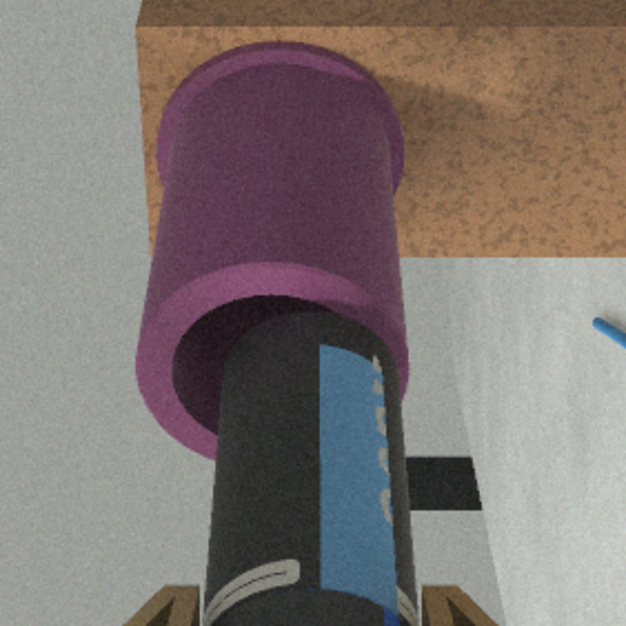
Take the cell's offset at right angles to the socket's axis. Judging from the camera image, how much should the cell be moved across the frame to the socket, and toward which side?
4.0 mm toward the left

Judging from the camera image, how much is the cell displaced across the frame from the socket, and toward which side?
4.0 mm toward the right

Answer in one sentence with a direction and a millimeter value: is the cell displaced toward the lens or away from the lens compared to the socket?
It is displaced 1.2 mm toward the lens.

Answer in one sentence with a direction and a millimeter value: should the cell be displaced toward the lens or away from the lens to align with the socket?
It should be displaced 1.2 mm away from the lens.

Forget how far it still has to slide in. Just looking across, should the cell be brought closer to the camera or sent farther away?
farther away
